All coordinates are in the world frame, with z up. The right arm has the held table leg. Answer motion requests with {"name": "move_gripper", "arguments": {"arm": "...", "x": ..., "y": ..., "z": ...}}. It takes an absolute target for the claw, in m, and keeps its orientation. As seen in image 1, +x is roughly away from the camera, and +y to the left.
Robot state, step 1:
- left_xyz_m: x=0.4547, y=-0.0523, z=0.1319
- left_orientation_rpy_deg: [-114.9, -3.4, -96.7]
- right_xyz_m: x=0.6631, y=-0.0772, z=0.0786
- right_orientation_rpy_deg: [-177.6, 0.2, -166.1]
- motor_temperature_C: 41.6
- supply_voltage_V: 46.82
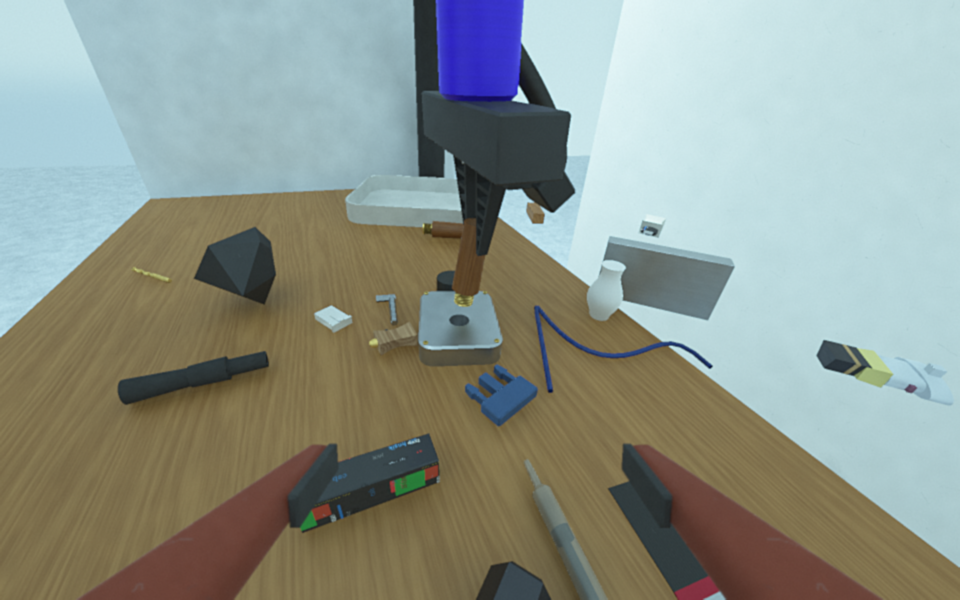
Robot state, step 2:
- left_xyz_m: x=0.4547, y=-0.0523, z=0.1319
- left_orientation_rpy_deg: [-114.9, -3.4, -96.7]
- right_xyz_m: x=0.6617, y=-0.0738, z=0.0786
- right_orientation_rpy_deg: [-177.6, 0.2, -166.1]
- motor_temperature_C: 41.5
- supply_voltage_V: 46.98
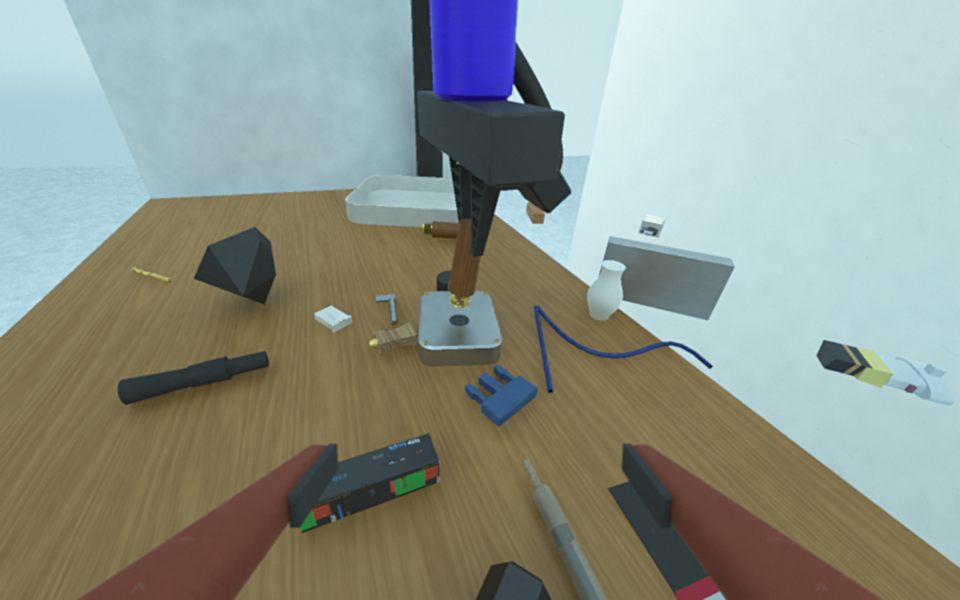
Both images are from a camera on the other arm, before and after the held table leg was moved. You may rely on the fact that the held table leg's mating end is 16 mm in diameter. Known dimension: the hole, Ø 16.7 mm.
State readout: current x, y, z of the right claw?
x=0.6617, y=-0.0738, z=0.0786
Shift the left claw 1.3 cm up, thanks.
{"name": "move_gripper", "arguments": {"arm": "left", "x": 0.4547, "y": -0.0523, "z": 0.1449}}
